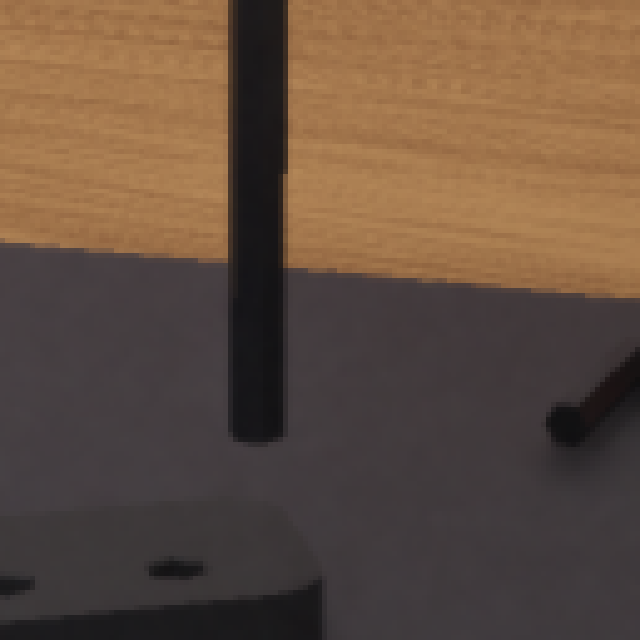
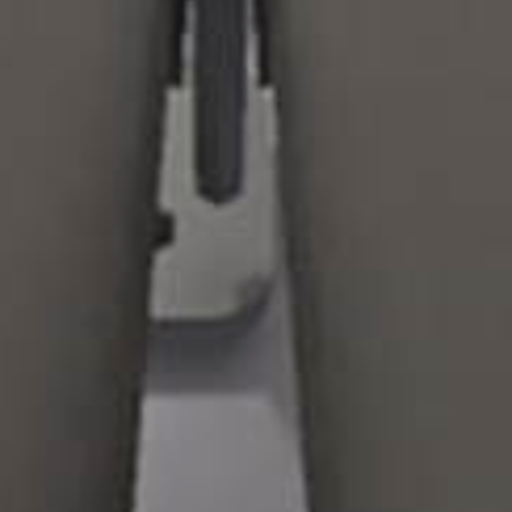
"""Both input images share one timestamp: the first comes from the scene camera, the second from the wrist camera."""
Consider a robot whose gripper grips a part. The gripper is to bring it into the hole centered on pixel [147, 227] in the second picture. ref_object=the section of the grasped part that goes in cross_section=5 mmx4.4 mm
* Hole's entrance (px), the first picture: (178, 567)
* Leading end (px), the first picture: (256, 435)
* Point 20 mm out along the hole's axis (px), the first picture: (175, 331)
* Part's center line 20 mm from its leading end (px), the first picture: (257, 203)
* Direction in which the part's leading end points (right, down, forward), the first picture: [-0.01, 0.99, 0.13]
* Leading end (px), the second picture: (219, 182)
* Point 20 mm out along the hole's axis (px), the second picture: (140, 132)
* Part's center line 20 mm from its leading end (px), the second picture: (219, 90)
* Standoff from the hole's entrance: 10.7 mm
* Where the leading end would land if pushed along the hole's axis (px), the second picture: (219, 230)
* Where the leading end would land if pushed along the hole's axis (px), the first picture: (257, 561)
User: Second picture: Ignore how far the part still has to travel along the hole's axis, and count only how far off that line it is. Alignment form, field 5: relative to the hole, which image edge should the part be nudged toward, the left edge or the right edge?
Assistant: Left edge
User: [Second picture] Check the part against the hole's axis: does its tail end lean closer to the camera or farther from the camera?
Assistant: Closer
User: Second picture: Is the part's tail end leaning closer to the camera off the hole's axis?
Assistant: Yes
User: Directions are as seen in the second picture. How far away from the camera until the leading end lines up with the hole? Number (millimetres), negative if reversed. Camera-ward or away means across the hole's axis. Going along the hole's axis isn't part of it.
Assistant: 0.6
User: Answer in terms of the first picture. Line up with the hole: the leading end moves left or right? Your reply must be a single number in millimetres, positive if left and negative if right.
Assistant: 6.6
